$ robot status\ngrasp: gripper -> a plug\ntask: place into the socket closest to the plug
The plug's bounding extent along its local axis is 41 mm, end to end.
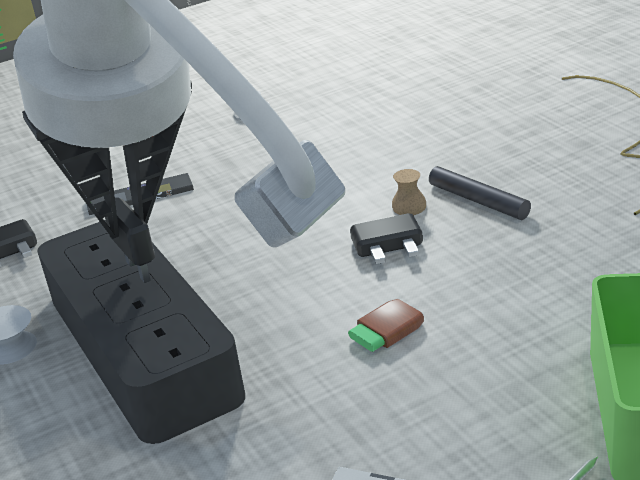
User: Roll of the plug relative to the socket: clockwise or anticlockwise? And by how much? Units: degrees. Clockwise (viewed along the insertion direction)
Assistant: 1° anticlockwise
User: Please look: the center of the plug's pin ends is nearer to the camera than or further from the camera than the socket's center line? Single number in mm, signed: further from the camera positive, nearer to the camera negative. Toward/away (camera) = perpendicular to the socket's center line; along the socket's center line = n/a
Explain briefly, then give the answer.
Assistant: Lower end at [138, 271], socket at [131, 295]
Gap along the axis ≈ 5.6 mm
Pushed straight in, it lands at [140, 279]
Its miss has a component of 13.6 px further from the camera
Scale that way ≈ 0.93 px/mm
Offset = 13.6 / 0.93 = 14.6 mm
So: 14.6
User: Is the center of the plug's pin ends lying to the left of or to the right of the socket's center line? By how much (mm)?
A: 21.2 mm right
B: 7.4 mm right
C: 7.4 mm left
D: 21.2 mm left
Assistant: B
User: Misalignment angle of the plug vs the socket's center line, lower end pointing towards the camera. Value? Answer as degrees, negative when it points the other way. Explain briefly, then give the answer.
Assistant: If it were straight, the plug would be seen about 58° from end-on
It's seen about 58° from end-on
Its upper end leans 58 - 58 = 0°
So: 0
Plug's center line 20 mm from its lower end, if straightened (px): [131, 243]
